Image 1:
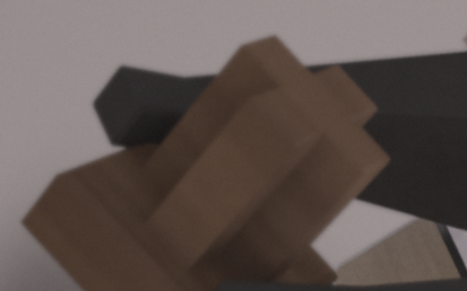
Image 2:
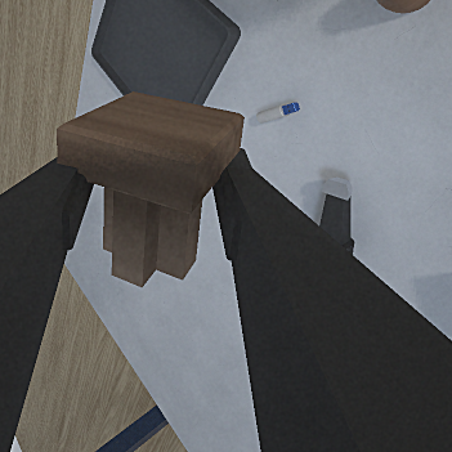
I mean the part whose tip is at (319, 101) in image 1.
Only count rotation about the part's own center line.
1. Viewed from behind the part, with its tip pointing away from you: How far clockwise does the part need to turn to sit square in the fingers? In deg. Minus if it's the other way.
-25
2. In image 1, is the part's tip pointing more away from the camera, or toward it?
toward
